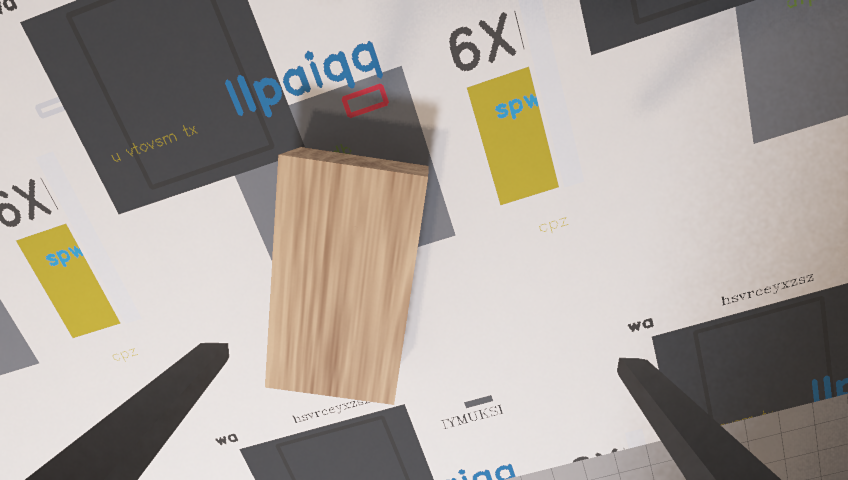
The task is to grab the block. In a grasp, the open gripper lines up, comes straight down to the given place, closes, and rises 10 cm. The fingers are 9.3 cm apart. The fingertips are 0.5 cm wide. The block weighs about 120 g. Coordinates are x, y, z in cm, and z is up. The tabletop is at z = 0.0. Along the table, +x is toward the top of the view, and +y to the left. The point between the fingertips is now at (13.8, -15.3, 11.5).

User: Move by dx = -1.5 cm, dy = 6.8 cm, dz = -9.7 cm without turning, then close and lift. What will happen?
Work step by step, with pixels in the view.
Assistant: Open fingertips: (169, 269) and (377, 277)
Their height above the table: 1.8 cm
Way in: a finger hits the block at (374, 284).
Answer: A finger hits the block on the way in.
